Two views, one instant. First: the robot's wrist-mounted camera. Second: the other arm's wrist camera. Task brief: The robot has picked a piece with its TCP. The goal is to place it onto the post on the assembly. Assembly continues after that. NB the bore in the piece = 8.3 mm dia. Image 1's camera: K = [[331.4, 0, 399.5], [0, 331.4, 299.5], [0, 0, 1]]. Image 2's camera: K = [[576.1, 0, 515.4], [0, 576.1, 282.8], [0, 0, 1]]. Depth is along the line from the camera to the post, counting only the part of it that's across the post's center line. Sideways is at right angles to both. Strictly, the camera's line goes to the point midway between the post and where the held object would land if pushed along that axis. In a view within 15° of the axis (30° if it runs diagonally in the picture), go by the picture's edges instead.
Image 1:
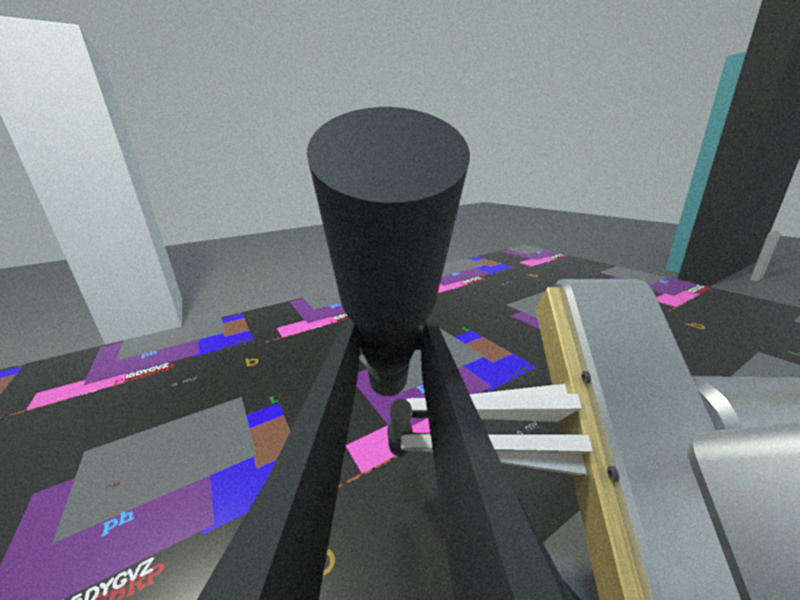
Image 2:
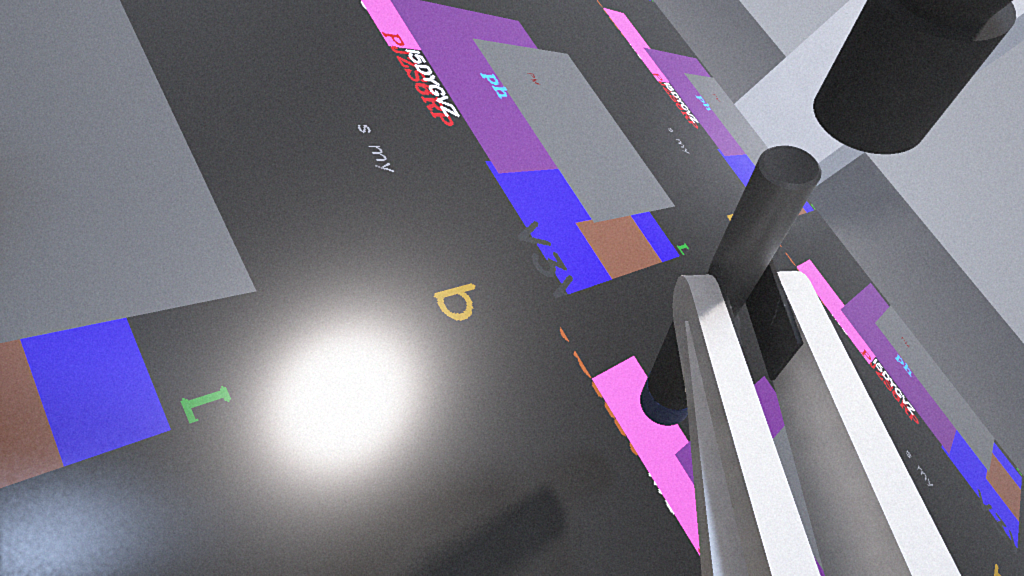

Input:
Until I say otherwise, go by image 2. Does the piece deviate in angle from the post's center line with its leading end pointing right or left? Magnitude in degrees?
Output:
1° left
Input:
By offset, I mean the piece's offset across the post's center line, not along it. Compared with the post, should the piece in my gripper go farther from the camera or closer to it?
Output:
It should go closer to the camera.
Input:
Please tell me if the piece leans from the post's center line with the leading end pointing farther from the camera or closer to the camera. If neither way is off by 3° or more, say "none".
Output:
none
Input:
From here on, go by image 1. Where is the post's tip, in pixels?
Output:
(401, 409)
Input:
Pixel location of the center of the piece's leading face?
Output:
(388, 377)
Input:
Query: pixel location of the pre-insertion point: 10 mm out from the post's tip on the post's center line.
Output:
(401, 401)
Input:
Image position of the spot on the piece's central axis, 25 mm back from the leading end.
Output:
(388, 349)
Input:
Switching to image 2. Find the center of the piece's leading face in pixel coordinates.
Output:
(867, 117)
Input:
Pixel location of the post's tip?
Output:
(791, 164)
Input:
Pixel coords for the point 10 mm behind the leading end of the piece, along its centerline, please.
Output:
(912, 47)
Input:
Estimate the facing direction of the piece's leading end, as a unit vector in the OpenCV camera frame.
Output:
[0.01, 0.53, 0.85]
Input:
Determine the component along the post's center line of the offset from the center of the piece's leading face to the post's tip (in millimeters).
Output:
3
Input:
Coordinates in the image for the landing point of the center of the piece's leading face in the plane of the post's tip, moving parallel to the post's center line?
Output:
(856, 134)
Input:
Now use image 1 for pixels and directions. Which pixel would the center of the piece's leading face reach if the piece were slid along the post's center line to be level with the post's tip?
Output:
(388, 380)
